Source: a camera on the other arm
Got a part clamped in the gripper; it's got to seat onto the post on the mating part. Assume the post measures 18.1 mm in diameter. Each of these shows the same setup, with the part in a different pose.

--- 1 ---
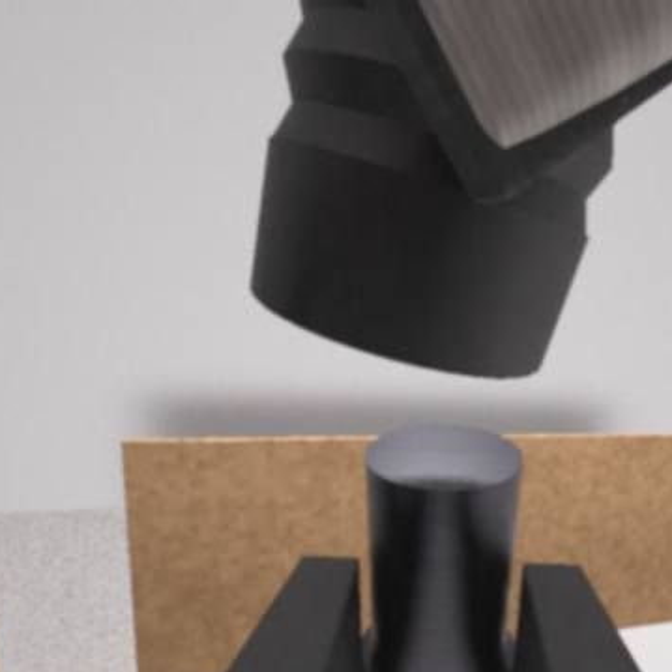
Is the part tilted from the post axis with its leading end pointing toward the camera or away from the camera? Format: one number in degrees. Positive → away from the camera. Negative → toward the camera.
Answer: 1
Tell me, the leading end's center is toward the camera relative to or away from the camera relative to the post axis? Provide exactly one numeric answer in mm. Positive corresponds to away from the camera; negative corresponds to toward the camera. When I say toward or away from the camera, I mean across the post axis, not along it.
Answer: -3.0
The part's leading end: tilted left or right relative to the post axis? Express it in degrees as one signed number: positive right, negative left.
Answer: -14
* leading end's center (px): [401, 324]

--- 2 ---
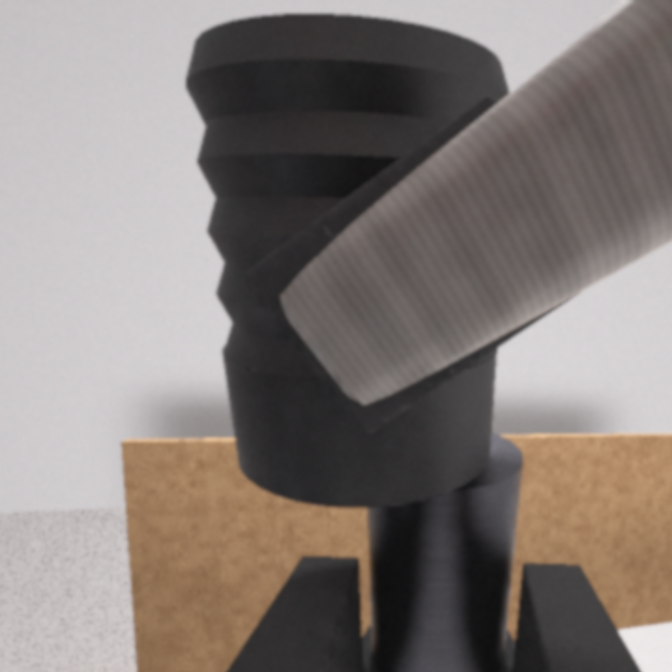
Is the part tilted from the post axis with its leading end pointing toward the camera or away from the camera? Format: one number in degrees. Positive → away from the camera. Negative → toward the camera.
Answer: 0
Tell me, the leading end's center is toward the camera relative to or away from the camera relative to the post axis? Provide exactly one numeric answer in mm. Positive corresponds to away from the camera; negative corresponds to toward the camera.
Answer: 1.1
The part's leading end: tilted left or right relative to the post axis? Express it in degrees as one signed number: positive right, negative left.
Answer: 0
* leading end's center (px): [368, 447]

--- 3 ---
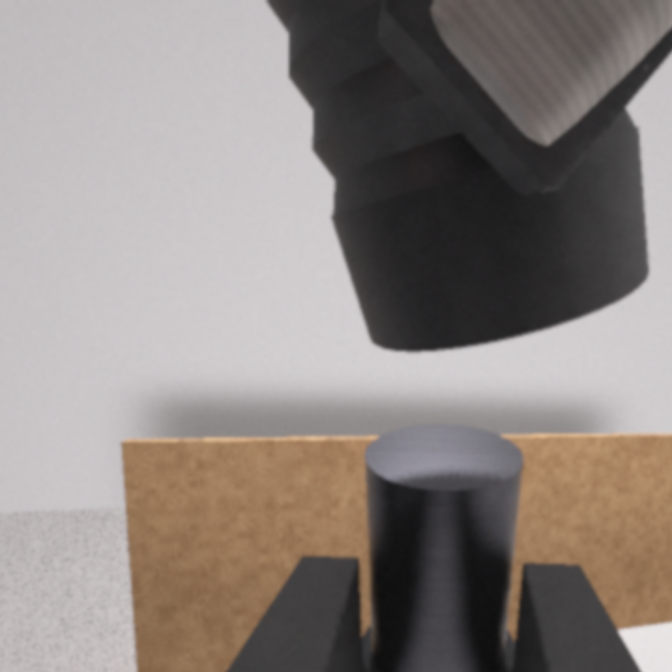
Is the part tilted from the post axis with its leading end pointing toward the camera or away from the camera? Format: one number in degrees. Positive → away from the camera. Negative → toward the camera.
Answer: 4
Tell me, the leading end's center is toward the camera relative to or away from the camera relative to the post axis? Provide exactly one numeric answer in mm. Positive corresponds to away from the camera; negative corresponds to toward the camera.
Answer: 1.1
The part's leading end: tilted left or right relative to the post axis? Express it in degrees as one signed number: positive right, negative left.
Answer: 16
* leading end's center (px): [502, 302]

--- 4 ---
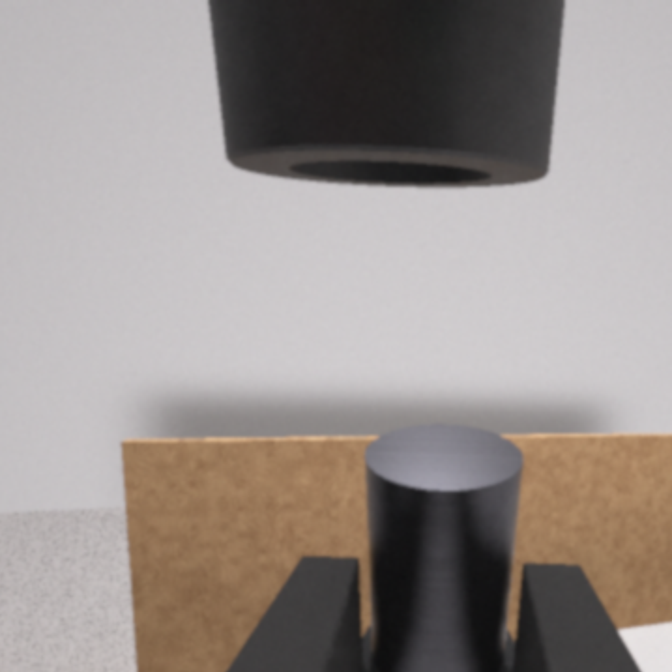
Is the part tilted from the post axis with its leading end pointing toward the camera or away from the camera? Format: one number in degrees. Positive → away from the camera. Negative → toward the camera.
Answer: -2
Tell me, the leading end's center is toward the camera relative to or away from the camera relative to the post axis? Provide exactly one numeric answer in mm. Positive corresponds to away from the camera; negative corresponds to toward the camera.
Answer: -0.4
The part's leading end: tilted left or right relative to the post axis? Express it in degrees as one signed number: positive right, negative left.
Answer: 0
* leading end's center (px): [391, 174]

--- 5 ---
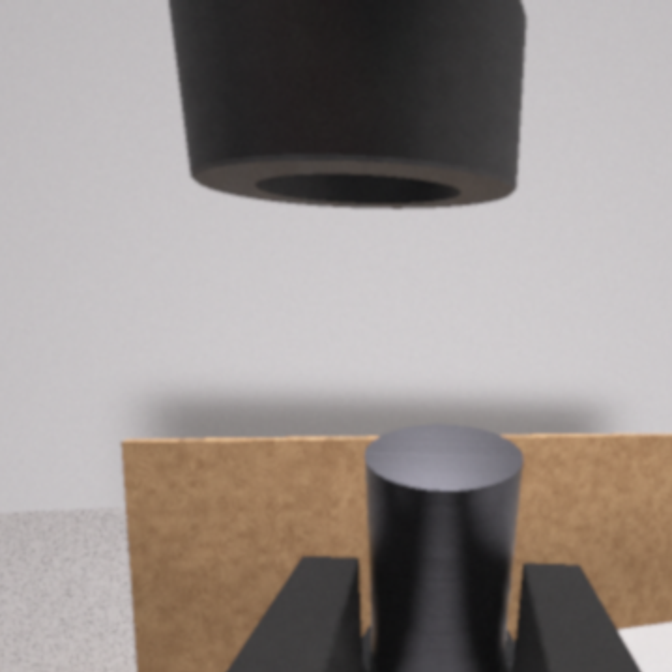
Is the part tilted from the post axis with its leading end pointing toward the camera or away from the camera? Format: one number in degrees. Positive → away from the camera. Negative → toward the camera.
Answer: -5
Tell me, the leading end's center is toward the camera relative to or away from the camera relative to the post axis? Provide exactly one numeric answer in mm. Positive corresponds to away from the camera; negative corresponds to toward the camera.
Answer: -1.1
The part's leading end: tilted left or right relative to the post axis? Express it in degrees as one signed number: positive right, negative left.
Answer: 0
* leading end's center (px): [360, 191]

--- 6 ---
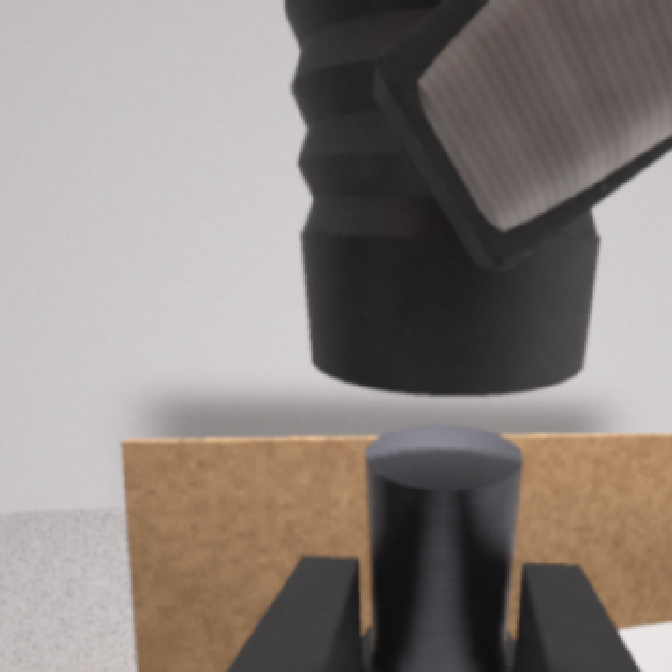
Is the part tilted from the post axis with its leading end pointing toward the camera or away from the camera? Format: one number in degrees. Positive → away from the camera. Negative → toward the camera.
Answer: 0
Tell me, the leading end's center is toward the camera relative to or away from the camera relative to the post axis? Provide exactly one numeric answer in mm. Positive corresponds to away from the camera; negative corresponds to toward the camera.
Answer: 0.1
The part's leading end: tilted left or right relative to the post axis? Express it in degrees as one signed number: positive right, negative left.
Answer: 0
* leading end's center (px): [447, 356]

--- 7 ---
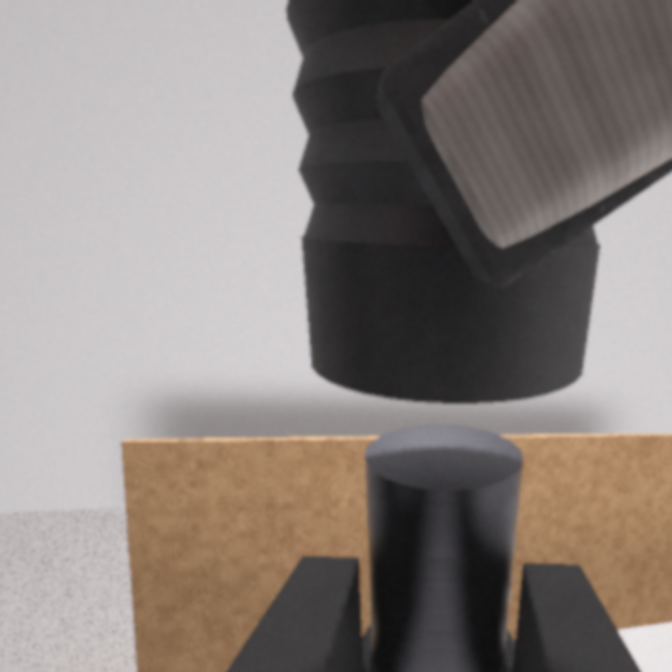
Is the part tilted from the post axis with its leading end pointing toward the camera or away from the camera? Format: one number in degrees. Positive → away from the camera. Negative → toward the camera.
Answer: 0
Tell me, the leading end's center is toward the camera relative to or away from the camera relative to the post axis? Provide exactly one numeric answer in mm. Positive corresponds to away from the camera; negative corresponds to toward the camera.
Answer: 0.0
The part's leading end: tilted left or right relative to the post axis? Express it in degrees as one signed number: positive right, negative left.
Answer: 0
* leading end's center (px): [446, 361]
